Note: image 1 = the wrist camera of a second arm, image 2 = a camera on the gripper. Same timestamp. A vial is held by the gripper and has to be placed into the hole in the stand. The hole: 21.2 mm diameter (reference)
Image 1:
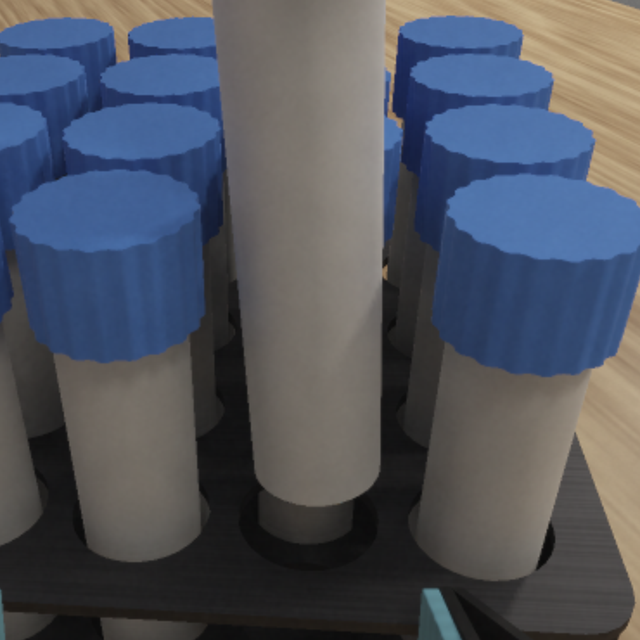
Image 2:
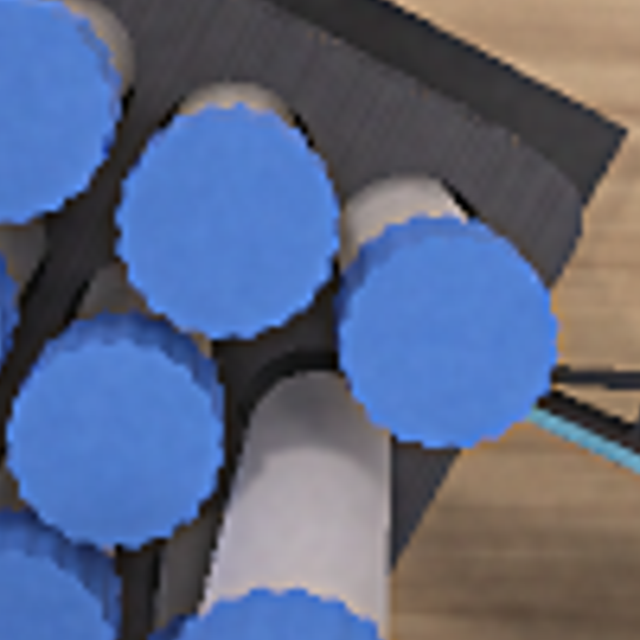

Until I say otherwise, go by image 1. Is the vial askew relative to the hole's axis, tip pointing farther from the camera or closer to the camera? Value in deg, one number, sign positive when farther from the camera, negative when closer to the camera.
-3
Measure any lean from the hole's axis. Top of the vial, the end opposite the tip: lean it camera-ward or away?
Camera-ward
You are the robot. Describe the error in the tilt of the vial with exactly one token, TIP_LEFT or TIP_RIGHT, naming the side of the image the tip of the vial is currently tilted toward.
TIP_RIGHT
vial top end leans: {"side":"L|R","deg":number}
{"side":"L","deg":4}
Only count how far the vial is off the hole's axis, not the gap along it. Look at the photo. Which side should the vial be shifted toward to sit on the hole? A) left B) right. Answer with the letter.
A
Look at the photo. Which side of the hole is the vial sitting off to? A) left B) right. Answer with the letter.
B
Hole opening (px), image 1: (307, 517)
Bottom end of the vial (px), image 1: (317, 469)
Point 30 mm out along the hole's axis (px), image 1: (315, 354)
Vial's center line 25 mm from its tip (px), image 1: (311, 319)
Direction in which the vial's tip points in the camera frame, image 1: [0.09, 0.83, 0.55]
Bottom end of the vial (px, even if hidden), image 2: (318, 437)
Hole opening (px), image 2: (315, 426)
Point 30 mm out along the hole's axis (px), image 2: (323, 494)
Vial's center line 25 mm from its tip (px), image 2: (309, 505)
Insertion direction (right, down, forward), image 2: [0.00, -0.24, 0.97]
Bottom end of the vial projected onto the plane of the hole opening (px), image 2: (316, 418)
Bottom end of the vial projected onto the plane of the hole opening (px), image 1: (314, 515)
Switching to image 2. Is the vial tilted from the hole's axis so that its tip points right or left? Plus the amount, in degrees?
5° right
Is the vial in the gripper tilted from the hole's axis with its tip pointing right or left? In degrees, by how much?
5° right
